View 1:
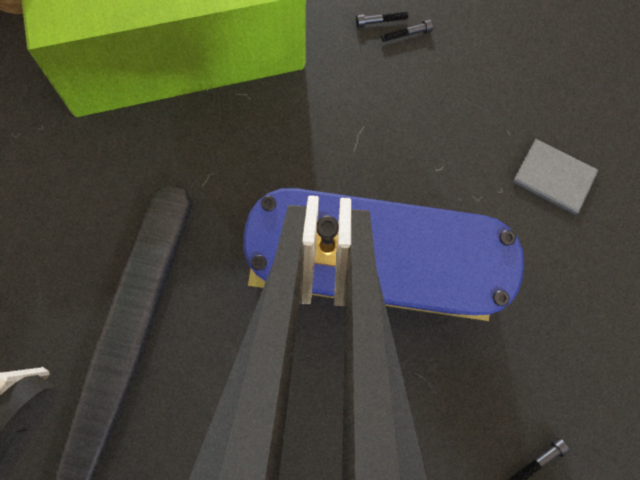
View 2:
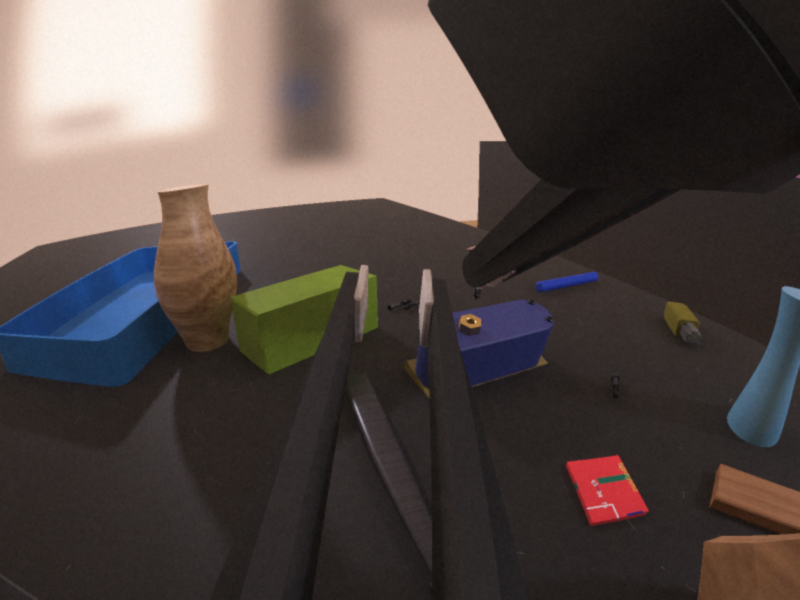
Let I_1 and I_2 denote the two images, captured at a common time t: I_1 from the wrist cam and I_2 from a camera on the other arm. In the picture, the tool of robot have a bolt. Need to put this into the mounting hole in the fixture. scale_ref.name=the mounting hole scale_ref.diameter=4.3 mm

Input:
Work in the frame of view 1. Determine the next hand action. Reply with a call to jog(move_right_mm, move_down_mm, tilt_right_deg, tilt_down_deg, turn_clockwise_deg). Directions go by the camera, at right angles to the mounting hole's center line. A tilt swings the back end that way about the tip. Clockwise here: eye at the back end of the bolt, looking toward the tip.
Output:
jog(0.2, 0.0, 0, 0, 0)
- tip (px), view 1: (327, 238)
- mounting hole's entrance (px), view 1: (327, 244)
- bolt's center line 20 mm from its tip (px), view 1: (327, 226)
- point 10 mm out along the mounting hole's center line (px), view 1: (327, 240)
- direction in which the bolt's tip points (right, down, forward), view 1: [0.01, 0.13, 0.99]
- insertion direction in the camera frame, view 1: [0.00, 0.12, 0.99]
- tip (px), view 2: (476, 297)
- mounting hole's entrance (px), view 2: (470, 321)
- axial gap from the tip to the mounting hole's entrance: 13.5 mm
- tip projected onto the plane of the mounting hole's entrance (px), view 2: (470, 321)
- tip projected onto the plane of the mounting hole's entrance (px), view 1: (326, 244)

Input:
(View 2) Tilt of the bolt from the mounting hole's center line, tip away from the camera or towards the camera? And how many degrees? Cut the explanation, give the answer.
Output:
0°
